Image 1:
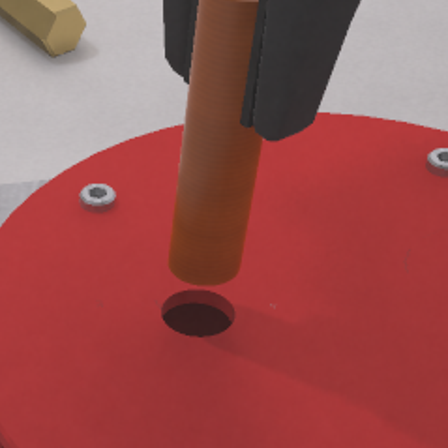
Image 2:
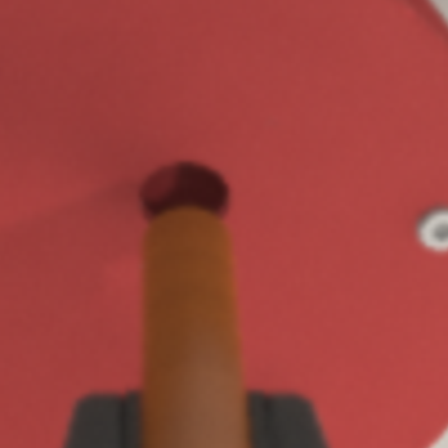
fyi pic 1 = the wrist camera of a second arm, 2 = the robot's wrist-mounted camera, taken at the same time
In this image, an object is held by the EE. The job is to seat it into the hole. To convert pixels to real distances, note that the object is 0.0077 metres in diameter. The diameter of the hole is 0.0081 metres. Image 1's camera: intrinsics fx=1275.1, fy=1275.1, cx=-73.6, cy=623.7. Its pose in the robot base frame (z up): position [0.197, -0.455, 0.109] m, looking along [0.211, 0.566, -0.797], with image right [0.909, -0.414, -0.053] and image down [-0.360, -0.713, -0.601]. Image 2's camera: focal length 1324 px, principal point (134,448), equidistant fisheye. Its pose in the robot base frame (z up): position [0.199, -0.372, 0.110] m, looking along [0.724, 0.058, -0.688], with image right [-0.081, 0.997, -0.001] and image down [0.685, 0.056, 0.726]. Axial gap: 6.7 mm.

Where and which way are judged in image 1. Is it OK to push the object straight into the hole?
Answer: Yes. It's lined up and straight, so slide it straight in.
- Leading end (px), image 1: (204,263)
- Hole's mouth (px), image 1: (197,312)
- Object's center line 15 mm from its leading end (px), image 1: (222,135)
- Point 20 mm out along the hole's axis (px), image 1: (221,150)
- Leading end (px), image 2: (186,245)
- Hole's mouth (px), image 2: (184,199)
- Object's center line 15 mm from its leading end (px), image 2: (192,368)
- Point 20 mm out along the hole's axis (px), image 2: (191,354)
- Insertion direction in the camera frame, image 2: [0.00, -0.73, 0.69]
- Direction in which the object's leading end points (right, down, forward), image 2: [0.00, -0.73, 0.69]
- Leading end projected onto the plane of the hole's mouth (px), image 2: (184,198)
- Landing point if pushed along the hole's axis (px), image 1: (196,313)

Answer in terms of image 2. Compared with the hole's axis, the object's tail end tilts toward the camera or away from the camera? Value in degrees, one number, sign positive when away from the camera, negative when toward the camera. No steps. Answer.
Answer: 0

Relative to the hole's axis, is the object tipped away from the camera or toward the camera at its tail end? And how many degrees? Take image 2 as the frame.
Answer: 0°
